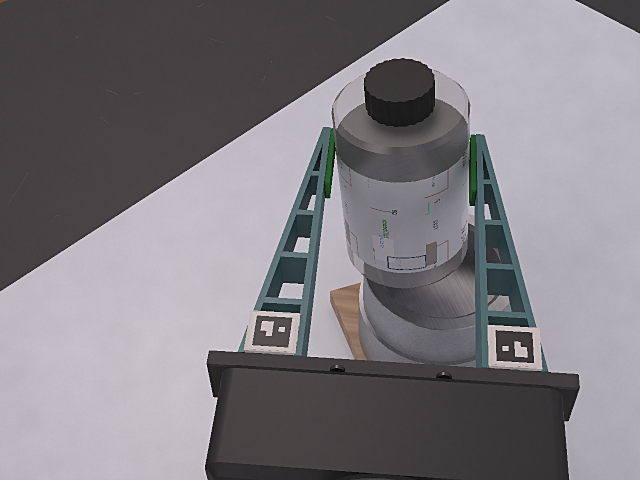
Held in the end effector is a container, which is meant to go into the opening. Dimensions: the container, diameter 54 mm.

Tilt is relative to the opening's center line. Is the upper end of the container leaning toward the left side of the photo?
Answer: Yes
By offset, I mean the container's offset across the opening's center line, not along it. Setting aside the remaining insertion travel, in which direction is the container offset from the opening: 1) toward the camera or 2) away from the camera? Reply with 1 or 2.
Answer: 2
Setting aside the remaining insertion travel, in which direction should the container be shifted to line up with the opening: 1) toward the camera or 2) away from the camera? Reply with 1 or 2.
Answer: 1
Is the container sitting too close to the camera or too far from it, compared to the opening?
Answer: Too far
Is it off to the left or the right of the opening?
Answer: left
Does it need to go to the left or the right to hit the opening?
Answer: right
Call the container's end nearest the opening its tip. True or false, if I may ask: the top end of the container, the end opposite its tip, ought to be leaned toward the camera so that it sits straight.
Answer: True
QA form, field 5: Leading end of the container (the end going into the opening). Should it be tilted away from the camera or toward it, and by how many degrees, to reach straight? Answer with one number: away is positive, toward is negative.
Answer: 2°
